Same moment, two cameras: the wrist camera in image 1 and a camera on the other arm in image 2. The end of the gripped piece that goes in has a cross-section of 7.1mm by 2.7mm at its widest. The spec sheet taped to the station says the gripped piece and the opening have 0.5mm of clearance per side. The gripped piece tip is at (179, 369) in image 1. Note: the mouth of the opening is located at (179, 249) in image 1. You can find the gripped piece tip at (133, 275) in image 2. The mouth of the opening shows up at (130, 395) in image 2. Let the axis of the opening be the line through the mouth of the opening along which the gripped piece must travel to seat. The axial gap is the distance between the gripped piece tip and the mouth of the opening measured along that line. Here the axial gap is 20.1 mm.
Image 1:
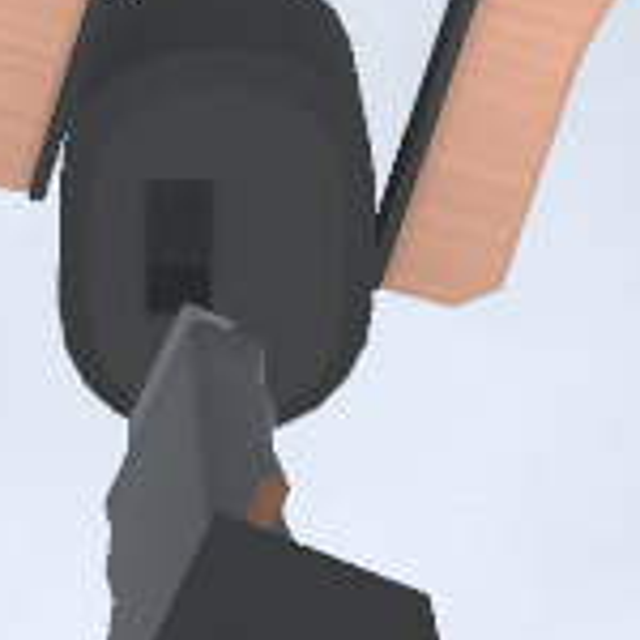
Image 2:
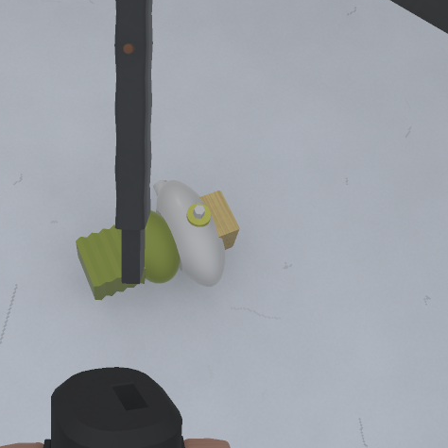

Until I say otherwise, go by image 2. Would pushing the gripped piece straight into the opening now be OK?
Not yet. Turn the gripped piece 24.1 degrees counterclockwise, as seen from its rear end. Then slide it straight in.
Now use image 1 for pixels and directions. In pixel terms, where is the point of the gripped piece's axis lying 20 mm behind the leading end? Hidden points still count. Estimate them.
(191, 513)
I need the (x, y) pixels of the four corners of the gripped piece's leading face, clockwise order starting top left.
(184, 299), (231, 319), (174, 438), (127, 419)
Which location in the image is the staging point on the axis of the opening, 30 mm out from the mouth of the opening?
(176, 442)
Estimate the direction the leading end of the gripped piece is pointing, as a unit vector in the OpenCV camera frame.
[-0.15, -0.15, 0.98]
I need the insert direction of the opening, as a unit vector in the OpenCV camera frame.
[-0.12, -0.17, 0.98]
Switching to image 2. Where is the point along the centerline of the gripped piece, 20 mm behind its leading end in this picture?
(134, 145)
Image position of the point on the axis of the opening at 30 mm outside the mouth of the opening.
(135, 211)
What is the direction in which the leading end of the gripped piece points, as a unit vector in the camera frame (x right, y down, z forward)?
[-0.02, 0.96, 0.27]
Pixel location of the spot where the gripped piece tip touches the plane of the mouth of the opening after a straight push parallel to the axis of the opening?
(129, 395)
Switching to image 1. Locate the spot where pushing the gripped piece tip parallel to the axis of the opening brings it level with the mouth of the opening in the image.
(180, 248)
